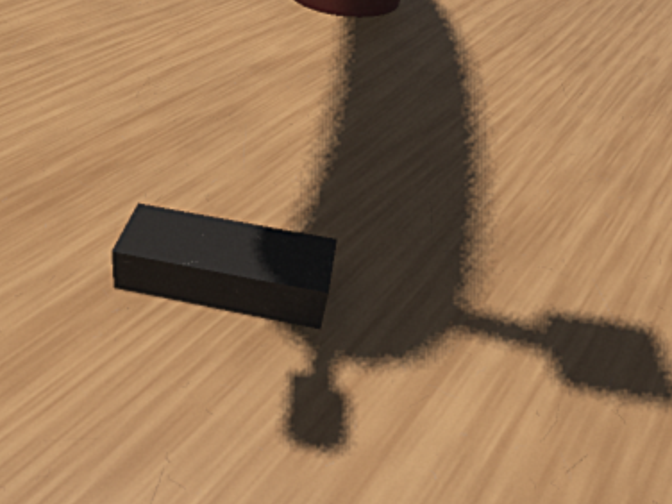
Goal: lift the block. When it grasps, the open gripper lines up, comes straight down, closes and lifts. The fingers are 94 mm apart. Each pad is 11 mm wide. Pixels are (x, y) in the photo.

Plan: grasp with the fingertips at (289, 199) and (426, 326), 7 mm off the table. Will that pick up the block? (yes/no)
no
